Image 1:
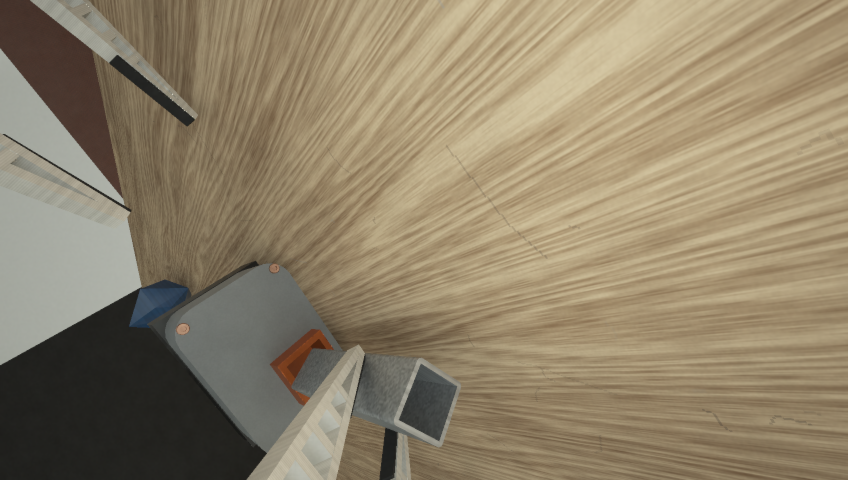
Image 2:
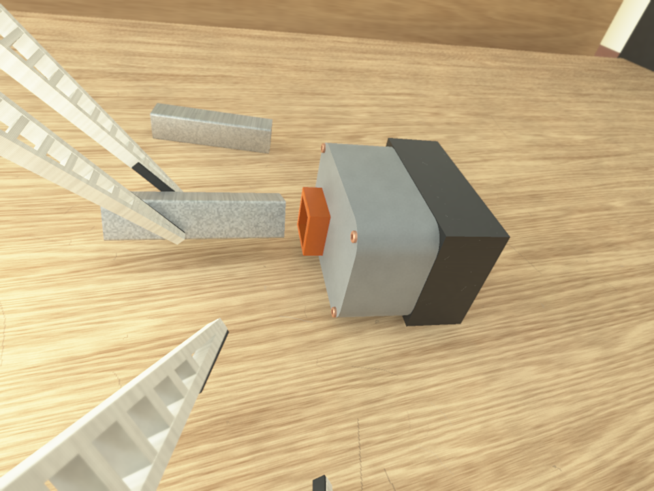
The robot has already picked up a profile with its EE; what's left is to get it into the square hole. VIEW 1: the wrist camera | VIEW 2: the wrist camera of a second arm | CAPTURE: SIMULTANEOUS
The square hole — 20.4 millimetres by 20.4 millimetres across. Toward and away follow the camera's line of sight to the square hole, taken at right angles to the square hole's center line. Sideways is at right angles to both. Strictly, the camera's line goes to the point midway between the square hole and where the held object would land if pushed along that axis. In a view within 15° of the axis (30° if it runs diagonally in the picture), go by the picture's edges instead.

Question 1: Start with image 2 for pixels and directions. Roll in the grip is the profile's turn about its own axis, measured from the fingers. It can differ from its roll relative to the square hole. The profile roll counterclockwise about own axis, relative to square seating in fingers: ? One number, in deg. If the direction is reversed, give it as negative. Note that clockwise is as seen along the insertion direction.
+22
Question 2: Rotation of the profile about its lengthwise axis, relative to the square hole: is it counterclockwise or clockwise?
Counterclockwise
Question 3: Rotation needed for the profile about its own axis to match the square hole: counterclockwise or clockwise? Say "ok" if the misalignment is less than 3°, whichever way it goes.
Clockwise
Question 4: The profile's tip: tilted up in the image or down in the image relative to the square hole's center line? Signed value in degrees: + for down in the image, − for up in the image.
-1
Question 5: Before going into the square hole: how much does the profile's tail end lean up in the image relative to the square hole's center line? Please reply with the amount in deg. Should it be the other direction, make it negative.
-1
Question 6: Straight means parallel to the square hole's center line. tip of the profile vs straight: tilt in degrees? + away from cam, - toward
+3°
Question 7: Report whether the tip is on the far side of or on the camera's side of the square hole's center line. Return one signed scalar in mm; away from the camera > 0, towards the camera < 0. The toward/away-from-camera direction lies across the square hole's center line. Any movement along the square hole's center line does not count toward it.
-2.0
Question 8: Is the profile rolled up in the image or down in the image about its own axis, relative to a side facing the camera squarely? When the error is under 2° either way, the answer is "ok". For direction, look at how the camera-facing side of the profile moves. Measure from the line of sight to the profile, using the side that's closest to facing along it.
Down
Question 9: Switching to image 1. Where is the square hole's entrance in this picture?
[314, 367]
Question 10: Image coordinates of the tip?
[319, 376]
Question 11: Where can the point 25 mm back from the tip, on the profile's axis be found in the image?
[342, 381]
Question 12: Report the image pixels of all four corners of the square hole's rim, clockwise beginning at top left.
[286, 366], [319, 338], [339, 368], [309, 398]
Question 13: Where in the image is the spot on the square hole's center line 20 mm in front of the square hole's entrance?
[332, 372]
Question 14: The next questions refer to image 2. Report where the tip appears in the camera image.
[281, 215]
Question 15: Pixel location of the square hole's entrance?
[302, 221]
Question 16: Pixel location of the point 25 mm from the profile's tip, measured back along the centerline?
[233, 215]
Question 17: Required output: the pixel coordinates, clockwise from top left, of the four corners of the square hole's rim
[302, 194], [307, 217], [302, 247], [298, 224]
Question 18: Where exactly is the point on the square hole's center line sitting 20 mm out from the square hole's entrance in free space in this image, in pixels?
[265, 220]
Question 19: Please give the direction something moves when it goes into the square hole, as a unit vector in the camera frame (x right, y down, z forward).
[0.97, 0.01, 0.24]
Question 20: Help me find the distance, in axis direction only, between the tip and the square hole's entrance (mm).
11.9 mm
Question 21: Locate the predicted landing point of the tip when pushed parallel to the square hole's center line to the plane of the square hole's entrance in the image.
[303, 215]
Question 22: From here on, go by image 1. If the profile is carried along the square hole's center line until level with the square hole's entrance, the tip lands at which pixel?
[309, 373]
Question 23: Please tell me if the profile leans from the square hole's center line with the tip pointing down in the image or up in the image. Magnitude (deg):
Down, 1°
